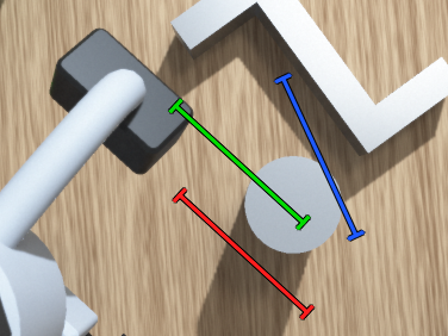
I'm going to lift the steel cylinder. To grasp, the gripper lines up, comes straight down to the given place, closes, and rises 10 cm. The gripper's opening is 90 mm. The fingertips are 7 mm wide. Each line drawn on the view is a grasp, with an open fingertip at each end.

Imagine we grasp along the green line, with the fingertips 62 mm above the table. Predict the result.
A finger hits the steel cylinder on the way in.
